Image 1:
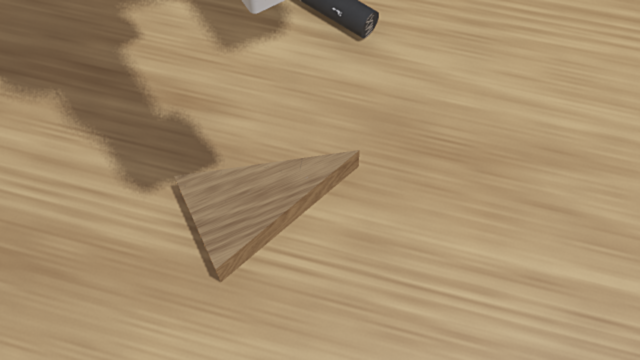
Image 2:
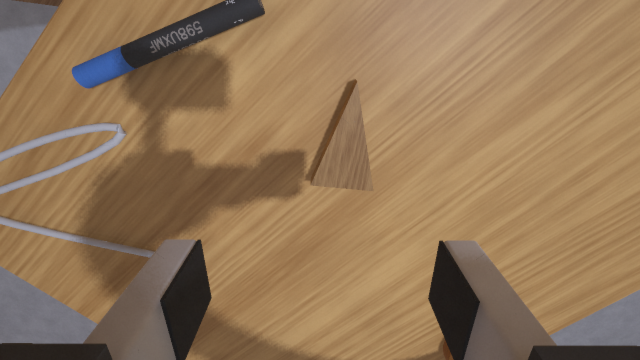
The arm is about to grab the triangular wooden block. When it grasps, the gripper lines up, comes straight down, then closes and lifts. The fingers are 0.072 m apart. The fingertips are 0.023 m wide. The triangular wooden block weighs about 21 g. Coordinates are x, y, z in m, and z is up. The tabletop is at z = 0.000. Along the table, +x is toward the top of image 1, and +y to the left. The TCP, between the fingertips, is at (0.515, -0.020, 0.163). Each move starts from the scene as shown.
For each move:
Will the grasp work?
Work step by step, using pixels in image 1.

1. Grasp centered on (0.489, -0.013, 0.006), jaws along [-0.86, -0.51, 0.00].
Open fingertips: (205, 152) and (277, 271)
Their height above the table: 0.006 m
Way in: clear.
The fingers overlap it by 0.010 m from their tips.
Width at the pads: 0.044 m
Once gripped, the pads press on it about 15° from head-on.
Weight: about 21 g
Center of mass: (252, 204), 0.006 m horizontally from the middle of where it's gripped
The pads can hold that.
Answer: Yes

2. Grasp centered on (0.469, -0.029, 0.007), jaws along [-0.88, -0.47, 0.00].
Open fingertips: (240, 187) and (311, 317)
Their height above the table: 0.007 m
Way in: a finger hits the triangular wooden block at (208, 171).
Answer: No

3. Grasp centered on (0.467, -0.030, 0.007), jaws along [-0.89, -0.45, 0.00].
Open fingertips: (243, 190) and (312, 321)
Their height above the table: 0.007 m
Way in: a finger hits the triangular wooden block at (211, 171).
Answer: No

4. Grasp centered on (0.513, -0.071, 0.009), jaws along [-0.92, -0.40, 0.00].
Open fingertips: (332, 103) and (397, 223)
Their height above the table: 0.009 m
Way in: clear.
The fingers overlap it by 0.007 m from their tips.
Width at the pads: 0.005 m
Once gripped, the pads press on it about 15° from head-on.
Weight: about 21 g
Center of mass: (252, 204), 0.050 m horizontally from the middle of where it's gripped
The pads can hold that.
Answer: Yes

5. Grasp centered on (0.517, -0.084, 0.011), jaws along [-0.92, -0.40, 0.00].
Open fingertips: (359, 94) and (426, 213)
Their height above the table: 0.011 m
Way in: clear.
Between the pads: nothing. They close 0.003 m to the side of it.
Answer: No
